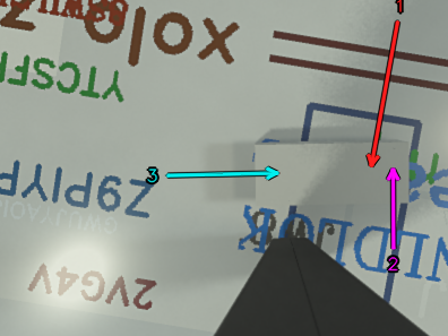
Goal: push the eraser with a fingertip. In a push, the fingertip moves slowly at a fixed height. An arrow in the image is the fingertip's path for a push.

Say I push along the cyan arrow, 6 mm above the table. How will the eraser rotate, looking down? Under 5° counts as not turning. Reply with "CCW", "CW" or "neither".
neither
